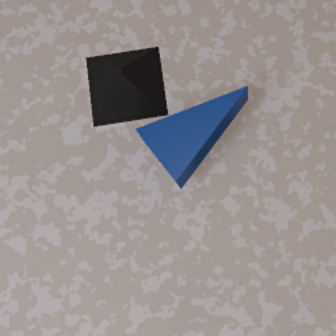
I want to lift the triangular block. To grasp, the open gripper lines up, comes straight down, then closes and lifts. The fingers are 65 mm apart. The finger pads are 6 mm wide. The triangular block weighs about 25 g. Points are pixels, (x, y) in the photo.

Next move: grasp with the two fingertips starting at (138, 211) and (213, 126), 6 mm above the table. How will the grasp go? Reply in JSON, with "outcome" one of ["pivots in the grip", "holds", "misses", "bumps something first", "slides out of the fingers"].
{"outcome": "bumps something first"}
